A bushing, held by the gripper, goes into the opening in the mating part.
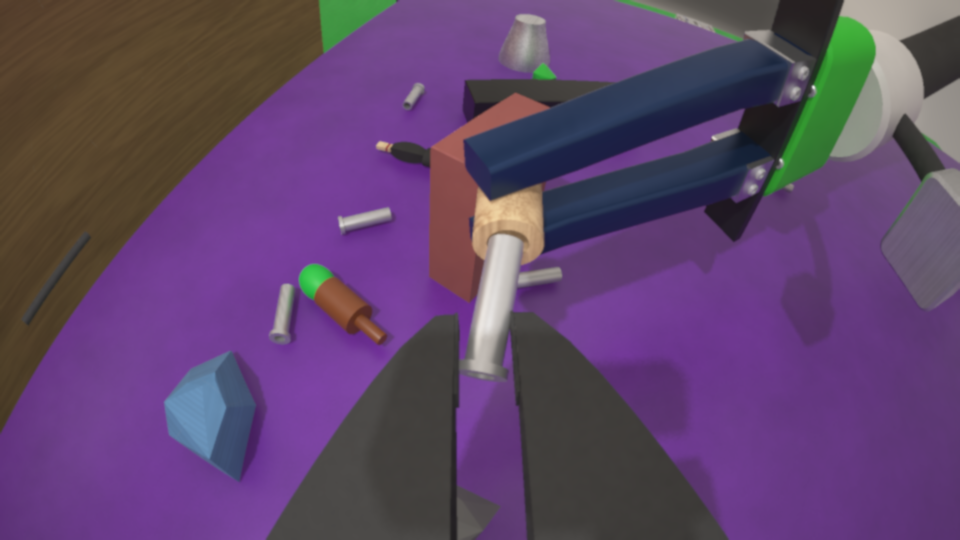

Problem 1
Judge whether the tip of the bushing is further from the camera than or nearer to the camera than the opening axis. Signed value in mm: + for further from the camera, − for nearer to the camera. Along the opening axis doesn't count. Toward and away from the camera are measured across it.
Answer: -3

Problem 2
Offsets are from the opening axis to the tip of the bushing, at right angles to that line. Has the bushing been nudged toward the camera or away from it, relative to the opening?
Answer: Toward it

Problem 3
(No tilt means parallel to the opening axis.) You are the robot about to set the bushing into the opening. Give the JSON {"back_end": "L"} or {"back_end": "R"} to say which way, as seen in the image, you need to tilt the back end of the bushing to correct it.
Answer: {"back_end": "R"}

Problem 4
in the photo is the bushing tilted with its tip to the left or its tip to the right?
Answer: right

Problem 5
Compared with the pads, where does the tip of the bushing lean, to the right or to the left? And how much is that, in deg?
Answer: 13° right

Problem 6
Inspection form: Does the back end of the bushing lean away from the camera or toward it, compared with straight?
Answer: The back end leans 15° away from the camera.

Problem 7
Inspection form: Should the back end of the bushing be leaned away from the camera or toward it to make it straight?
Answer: The back end should be leaned 15° toward the camera.

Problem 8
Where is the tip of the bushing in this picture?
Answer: (506, 243)

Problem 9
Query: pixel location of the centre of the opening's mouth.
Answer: (507, 244)

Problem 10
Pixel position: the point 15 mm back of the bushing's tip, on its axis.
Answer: (494, 308)

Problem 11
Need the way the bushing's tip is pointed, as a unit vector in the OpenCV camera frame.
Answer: [0.19, -0.91, 0.37]

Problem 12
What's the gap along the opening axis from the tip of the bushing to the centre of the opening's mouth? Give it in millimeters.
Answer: 3 mm

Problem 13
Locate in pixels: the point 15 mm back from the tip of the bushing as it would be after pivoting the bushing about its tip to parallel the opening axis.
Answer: (504, 300)

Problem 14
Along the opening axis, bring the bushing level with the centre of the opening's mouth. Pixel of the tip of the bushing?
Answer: (506, 234)
